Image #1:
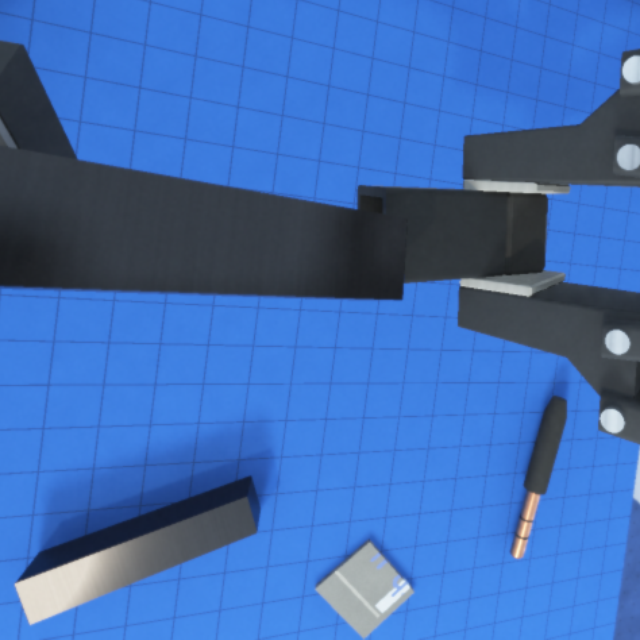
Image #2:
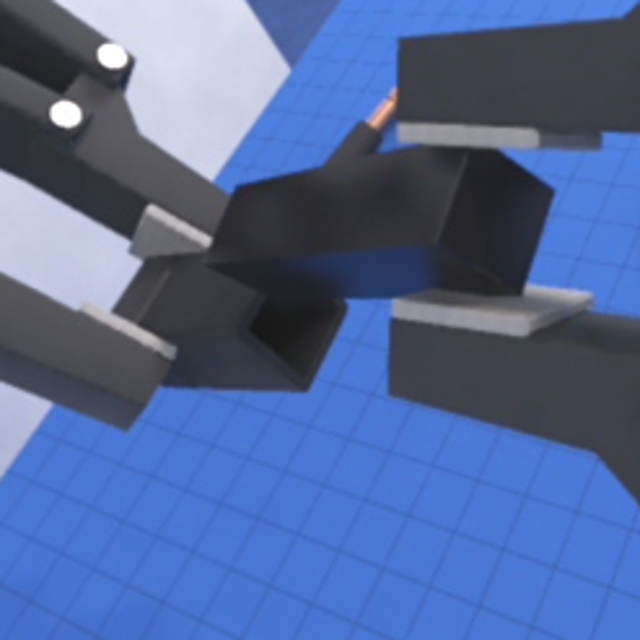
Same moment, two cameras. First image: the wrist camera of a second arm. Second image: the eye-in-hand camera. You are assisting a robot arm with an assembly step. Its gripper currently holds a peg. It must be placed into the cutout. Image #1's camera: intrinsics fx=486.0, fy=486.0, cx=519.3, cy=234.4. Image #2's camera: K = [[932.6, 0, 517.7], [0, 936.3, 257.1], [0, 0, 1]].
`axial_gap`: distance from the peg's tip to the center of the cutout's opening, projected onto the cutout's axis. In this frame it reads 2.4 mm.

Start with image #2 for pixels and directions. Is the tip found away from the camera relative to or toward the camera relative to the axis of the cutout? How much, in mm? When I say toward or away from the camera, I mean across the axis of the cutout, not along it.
9.9 mm toward

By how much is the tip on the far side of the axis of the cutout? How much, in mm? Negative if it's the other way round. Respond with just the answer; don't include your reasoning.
-9.9

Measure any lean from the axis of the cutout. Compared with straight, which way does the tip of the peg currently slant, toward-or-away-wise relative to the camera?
Away from the camera

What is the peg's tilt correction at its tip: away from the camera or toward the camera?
The tip needs 15° toward the camera.

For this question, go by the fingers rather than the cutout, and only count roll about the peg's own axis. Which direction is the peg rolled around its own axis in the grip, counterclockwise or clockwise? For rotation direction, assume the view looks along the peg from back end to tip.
clockwise

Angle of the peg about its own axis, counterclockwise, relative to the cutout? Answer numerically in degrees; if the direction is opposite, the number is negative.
12

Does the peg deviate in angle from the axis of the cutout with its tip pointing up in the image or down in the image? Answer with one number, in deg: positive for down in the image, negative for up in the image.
0

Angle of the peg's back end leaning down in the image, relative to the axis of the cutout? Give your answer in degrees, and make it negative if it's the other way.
0
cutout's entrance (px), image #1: (370, 232)
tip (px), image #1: (384, 261)
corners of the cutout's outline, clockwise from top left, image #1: (360, 194), (382, 197), (381, 274), (359, 262)
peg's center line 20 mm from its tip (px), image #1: (264, 249)
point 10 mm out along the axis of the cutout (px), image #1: (318, 233)
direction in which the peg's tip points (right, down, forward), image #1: [0.68, 0.13, 0.72]
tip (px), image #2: (255, 243)
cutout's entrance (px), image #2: (296, 318)
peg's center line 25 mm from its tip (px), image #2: (336, 234)
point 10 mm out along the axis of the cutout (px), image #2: (338, 317)
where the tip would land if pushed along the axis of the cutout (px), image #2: (245, 244)
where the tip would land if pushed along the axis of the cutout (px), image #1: (397, 260)

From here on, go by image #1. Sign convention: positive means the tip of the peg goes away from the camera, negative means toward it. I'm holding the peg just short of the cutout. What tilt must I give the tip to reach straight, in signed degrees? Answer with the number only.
-12

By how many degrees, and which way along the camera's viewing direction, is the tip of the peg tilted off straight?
12° away from the camera
